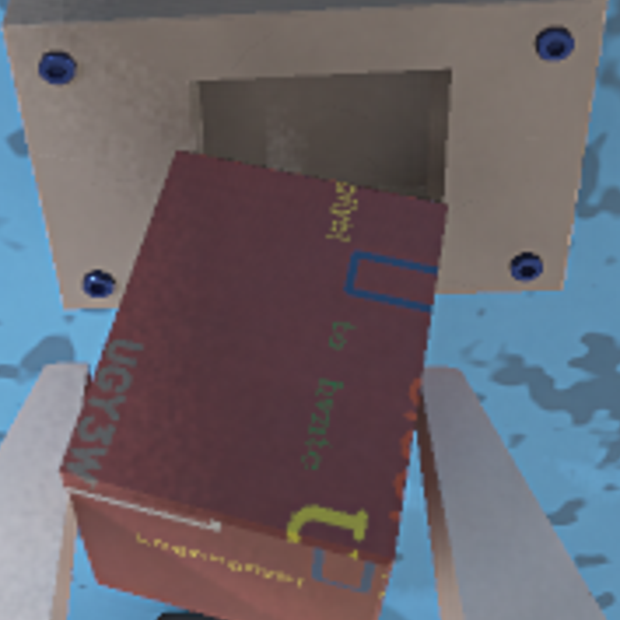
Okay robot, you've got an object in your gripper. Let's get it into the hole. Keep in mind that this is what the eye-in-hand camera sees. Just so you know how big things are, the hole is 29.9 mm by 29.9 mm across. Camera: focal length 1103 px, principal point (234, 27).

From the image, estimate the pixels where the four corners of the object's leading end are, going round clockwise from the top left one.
(182, 150), (443, 202), (415, 334), (193, 284)
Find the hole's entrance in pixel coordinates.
(321, 173)
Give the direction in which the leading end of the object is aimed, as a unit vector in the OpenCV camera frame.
[0.25, -0.71, 0.66]
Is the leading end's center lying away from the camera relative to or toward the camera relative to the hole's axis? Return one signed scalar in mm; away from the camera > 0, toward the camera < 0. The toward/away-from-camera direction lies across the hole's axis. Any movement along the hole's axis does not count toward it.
+2.4
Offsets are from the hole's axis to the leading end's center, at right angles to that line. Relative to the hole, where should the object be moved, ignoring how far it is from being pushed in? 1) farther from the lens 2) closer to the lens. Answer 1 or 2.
2
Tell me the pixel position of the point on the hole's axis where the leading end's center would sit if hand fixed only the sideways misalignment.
(326, 230)
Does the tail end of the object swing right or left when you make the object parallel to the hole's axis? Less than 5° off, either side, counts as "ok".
right
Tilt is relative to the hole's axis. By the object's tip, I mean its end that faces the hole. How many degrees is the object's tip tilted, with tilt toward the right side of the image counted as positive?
16°
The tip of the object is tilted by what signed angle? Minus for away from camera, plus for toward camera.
+11°
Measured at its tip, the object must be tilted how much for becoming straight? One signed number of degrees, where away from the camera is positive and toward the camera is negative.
+11°
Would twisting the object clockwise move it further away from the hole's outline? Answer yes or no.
Yes
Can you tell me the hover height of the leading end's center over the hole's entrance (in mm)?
9.7 mm
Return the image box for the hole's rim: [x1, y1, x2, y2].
[187, 68, 451, 264]
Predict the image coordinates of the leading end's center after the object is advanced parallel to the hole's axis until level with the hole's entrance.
(301, 189)
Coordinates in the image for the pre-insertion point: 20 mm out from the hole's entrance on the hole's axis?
(333, 301)
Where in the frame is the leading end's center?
(305, 247)
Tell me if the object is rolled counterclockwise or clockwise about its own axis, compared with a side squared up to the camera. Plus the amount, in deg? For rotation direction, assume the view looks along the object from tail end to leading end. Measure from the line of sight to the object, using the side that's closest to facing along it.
counterclockwise, 6°
